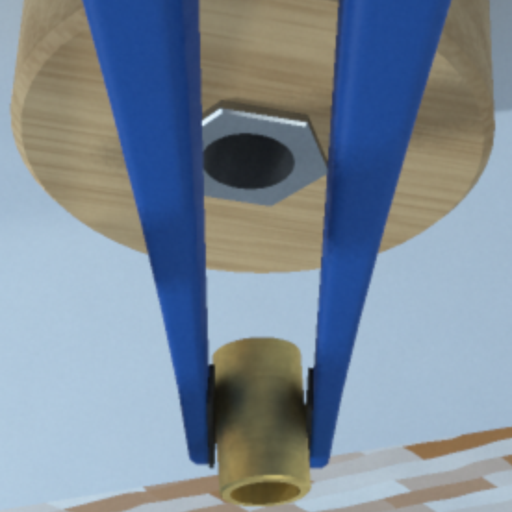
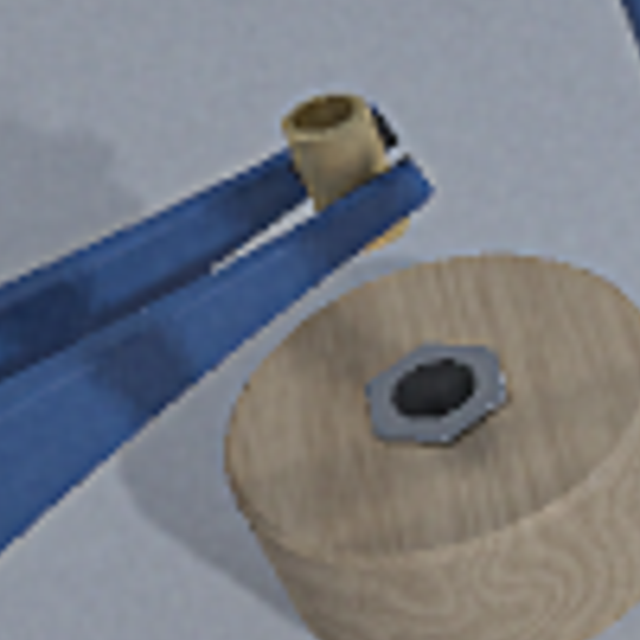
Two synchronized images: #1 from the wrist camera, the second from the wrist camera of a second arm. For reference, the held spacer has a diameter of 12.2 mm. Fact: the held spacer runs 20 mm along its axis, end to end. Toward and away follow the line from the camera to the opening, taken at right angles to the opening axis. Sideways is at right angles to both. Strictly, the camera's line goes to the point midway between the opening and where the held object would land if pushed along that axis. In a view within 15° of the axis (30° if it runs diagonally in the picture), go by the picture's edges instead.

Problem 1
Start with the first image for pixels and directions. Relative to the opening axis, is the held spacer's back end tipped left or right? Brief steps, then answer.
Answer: Tip at [256, 356]
10 mm back along its center line: [260, 424]
If it were straight, that would be at [254, 423]
The difference has a component of 6.7 px right
At about 7.46 px/mm, that's 6.7 / 7.46 = 0.9 mm
Its back end leans asin(0.9 / 10) = 5° that way, so its tip points left
Answer: Right
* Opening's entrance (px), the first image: [247, 162]
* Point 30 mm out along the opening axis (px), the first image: [240, 345]
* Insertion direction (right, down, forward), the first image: [0.03, -0.93, 0.37]
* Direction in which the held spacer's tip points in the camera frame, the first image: [-0.06, -0.94, 0.33]
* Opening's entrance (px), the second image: [434, 389]
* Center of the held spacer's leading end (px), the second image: [368, 229]
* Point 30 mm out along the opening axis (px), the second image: [373, 246]
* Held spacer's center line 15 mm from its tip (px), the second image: [335, 143]
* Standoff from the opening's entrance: 31.4 mm
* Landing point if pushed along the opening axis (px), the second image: [432, 380]
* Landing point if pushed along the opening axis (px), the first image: [263, 164]
